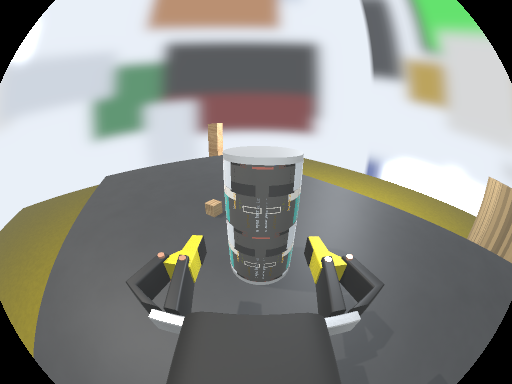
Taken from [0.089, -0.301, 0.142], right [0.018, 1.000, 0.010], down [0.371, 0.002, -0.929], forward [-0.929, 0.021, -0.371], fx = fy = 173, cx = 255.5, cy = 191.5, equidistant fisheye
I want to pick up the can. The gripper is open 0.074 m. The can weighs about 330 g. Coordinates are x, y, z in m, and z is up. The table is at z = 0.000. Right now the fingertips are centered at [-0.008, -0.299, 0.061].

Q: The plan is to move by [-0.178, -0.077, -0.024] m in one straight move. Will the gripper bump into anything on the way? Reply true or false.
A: true

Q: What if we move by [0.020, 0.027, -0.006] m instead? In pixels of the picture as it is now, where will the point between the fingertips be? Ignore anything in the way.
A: [296, 270]

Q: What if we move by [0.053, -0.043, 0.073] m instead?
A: [124, 161]
